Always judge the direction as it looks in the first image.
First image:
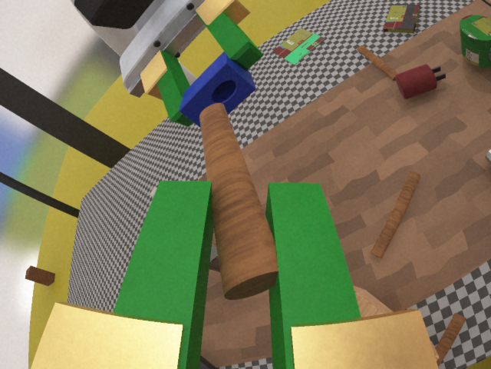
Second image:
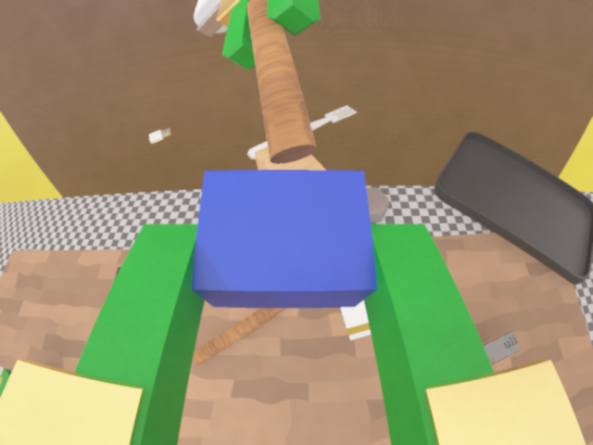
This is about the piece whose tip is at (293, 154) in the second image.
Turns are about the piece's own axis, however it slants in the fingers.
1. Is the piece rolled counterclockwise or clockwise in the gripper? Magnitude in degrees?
Counterclockwise, 28 degrees
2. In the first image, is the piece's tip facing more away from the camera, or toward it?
Away
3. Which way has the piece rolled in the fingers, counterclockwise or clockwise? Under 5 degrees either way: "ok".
Counterclockwise
